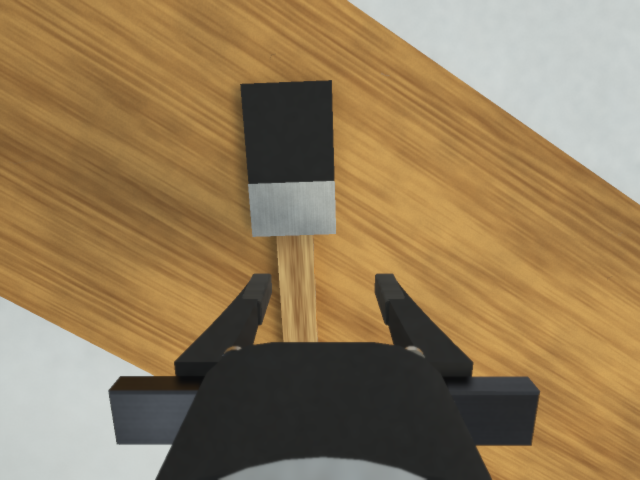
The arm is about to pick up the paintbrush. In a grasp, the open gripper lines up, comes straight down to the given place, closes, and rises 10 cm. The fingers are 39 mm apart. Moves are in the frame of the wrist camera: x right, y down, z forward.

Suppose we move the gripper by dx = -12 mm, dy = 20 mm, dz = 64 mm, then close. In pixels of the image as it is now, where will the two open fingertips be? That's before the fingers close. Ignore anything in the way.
[263, 307] and [336, 307]

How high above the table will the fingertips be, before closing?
5 mm

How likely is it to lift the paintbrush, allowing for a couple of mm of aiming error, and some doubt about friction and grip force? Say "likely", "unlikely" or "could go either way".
likely

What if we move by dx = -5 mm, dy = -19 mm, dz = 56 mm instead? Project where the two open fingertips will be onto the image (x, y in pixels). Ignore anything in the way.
[275, 235] and [350, 235]

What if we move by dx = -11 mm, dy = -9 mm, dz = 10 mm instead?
[247, 258] and [343, 258]
